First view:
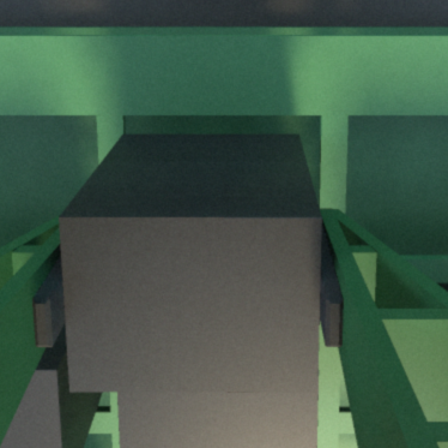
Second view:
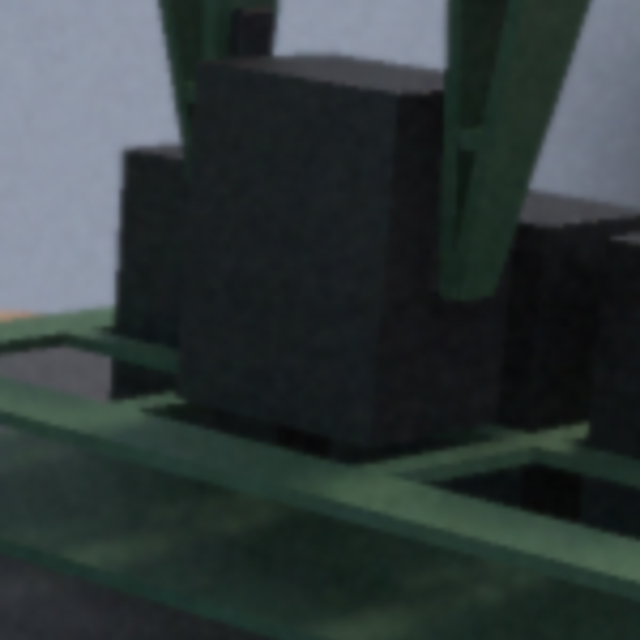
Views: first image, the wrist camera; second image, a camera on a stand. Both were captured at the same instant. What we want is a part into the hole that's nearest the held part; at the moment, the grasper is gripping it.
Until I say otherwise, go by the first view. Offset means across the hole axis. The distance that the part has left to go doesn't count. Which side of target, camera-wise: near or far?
Far.
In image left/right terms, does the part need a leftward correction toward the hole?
No
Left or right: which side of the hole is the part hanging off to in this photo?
left
